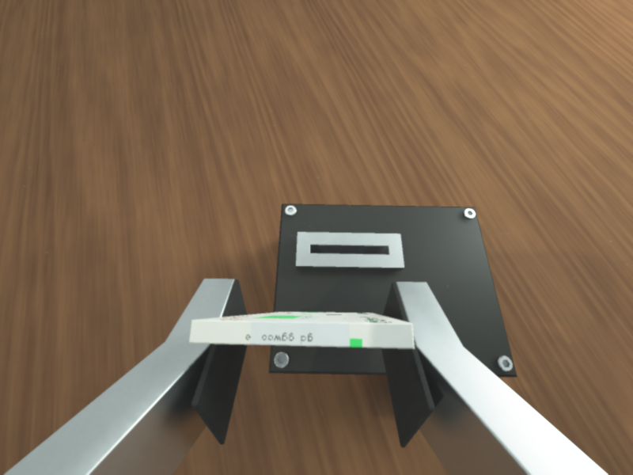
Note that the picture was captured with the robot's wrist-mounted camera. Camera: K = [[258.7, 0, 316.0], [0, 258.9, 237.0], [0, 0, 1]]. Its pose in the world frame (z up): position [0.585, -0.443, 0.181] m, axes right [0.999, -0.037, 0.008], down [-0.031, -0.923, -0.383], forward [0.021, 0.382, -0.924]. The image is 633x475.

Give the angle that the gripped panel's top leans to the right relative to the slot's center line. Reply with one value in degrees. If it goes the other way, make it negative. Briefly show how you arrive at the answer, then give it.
Tip at (325, 317)
50 mm back along its center line: (310, 326)
If it were straight, that would be at (334, 296)
The difference has a component of 24.4 px to the left
At about 4.22 px/mm, that's 24.4 / 4.22 = 5.8 mm
Its top leans asin(5.8 / 50) = 7° that way, so its tip points to the right
Answer: -7
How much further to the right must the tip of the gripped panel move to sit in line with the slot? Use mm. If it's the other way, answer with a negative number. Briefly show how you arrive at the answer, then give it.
Tip at (325, 317), slot at (349, 249)
Gap along the axis ≈ 6.9 mm
Pushed straight in, it lands at (325, 318)
Its miss has a component of 26.6 px to the left
Scale that way ≈ 2.14 px/mm
Offset = 26.6 / 2.14 = 12.4 mm
Answer: +12.4
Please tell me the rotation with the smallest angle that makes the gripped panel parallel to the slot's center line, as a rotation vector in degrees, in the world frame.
[-7, 7, 0]
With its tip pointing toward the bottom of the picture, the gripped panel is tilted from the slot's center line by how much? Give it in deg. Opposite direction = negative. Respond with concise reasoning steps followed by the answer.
Tip at (325, 317)
50 mm back along its center line: (310, 326)
If it were straight, that would be at (334, 296)
The difference has a component of 28.9 px toward the bottom of the picture
At about 4.36 px/mm, that's 28.9 / 4.36 = 6.6 mm
Its top leans asin(6.6 / 50) = 8° that way, so its tip points toward the top of the picture
Answer: -8
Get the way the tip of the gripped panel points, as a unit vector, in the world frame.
[0.12, 0.13, -0.98]
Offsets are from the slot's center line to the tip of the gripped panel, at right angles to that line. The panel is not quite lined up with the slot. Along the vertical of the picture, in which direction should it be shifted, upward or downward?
Upward
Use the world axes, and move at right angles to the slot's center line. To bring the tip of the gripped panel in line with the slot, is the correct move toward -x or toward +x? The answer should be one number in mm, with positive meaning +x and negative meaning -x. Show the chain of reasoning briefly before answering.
Move to the right ≈ 12.4 mm, along [1.00, -0.04, 0.00]
Move toward the bottom of the picture ≈ -32.7 mm, along [-0.04, -1.00, 0.00]
x: 12.4 × 1.0 + -32.7 × -0.04 = 13.7 mm
Answer: +13.7
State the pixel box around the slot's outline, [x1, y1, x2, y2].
[310, 244, 389, 254]
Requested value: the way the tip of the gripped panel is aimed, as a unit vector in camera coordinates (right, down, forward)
[0.11, 0.25, 0.96]
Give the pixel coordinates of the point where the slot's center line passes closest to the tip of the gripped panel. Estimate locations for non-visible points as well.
(351, 244)
